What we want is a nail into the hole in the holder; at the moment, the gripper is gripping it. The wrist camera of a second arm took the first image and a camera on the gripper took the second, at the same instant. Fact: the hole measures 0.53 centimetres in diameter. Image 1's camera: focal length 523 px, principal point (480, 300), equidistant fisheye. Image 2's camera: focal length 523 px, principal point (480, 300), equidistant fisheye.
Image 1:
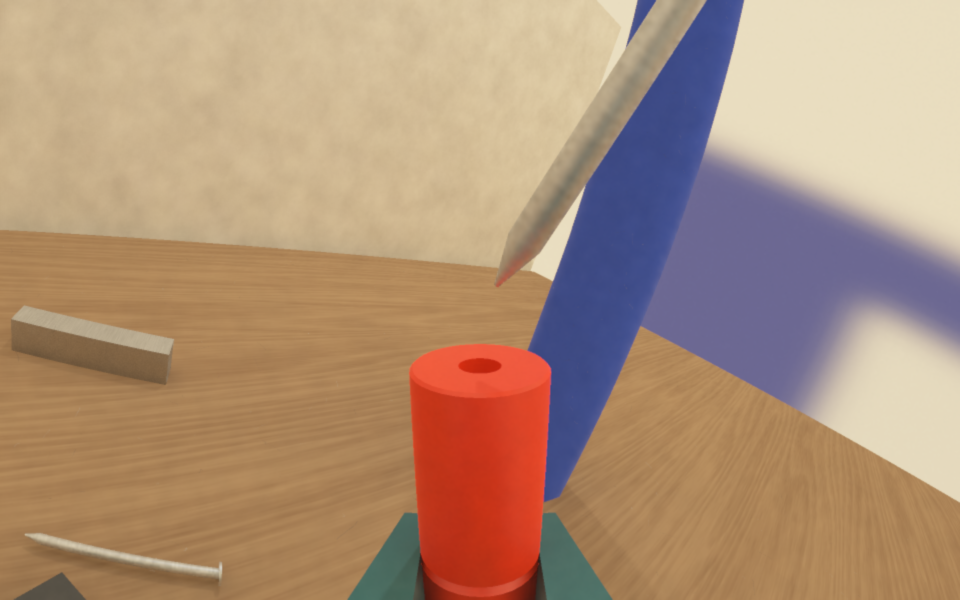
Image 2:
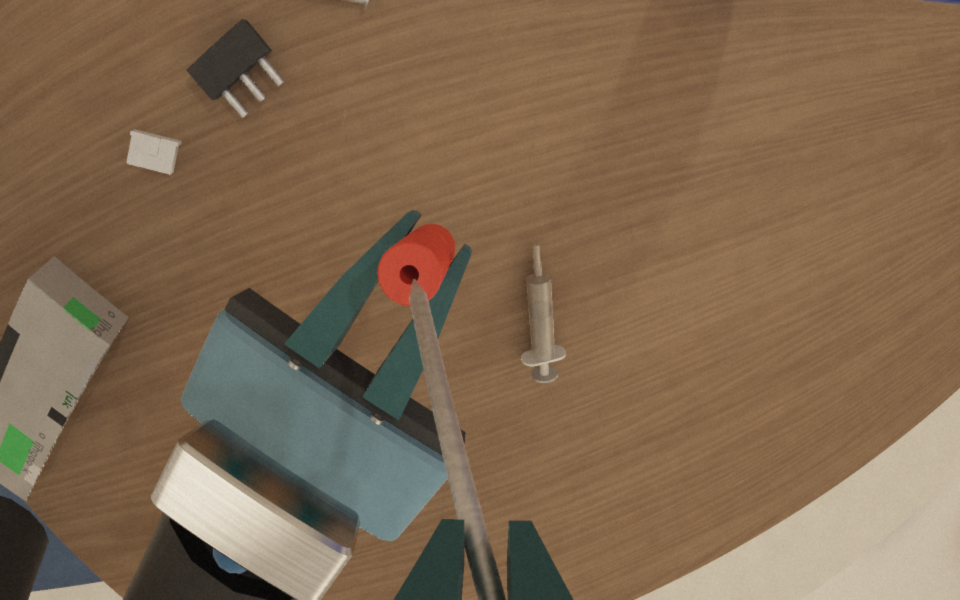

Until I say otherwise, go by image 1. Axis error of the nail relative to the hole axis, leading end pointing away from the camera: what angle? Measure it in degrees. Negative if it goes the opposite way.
16
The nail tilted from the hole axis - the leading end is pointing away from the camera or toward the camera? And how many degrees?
16° away
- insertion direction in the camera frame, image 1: [0.00, 0.97, 0.24]
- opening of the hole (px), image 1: (479, 365)
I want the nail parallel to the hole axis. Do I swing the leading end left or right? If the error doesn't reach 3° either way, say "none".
right
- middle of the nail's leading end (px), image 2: (414, 279)
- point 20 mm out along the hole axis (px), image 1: (479, 199)
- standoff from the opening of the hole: 9.6 mm
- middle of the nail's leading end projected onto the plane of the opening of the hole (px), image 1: (495, 359)
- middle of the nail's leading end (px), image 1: (496, 285)
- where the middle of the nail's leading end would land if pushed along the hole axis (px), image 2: (419, 272)
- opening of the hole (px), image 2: (409, 274)
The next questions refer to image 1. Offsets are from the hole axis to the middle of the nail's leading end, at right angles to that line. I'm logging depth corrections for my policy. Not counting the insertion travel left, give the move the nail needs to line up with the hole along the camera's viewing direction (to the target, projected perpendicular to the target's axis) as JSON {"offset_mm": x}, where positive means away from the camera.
{"offset_mm": -2.1}
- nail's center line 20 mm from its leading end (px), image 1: (587, 145)
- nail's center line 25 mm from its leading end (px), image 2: (431, 355)
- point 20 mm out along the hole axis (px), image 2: (395, 291)
